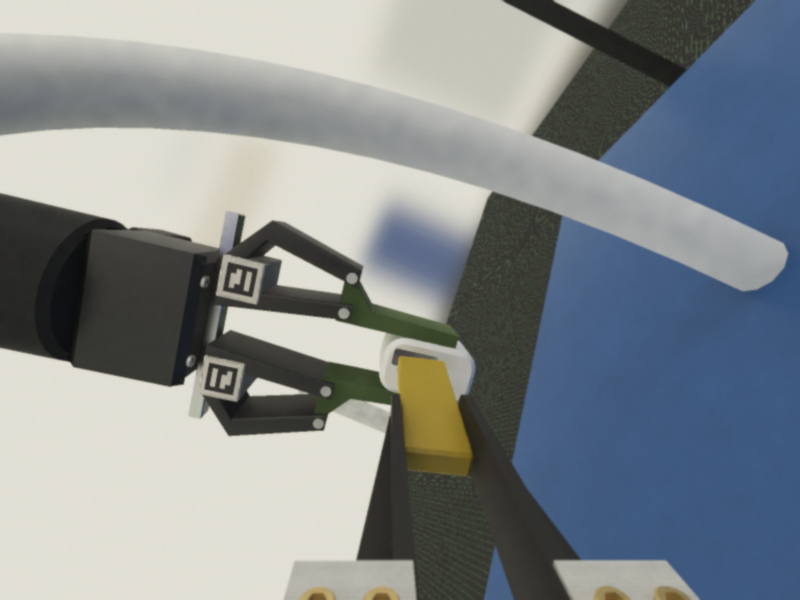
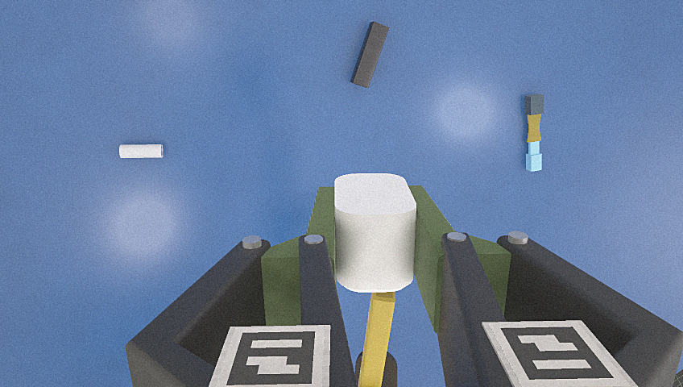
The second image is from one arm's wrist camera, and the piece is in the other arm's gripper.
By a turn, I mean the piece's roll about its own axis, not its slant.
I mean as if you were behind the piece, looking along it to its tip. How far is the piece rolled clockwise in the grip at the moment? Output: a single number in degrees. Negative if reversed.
6
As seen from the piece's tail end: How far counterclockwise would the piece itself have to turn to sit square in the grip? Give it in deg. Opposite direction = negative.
6
